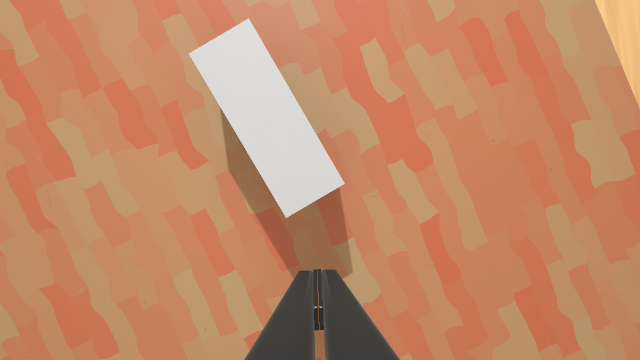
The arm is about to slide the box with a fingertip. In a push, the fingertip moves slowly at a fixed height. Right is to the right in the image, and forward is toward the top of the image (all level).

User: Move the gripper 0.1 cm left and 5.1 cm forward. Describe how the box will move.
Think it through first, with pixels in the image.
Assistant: The push goes from [317, 278] to [316, 163].
In the image, it goes mostly up.
The center of mass is at [273, 125].
The push's line passes right of the center of mass.
Pushing up, right of the center of mass, turns it counterclockwise.
Answer: It slides, and turns counterclockwise by about 5° (seen from above).

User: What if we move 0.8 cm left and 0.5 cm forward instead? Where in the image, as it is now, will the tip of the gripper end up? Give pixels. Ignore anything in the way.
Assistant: [300, 267]

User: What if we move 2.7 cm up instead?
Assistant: [318, 302]

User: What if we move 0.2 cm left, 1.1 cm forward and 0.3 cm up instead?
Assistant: [312, 255]
